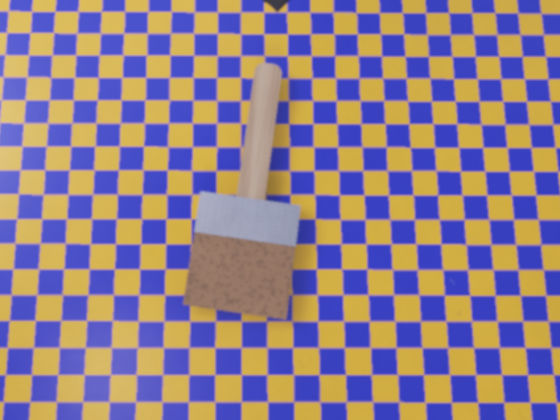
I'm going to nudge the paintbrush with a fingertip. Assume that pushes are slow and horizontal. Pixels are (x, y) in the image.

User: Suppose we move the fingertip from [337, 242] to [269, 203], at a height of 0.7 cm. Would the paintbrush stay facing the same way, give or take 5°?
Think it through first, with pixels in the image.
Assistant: In the image, it goes mostly left.
The center of mass is at [248, 213].
The push's line passes above the center of mass.
Pushing left, above the center of mass, turns it counterclockwise.
Answer: No
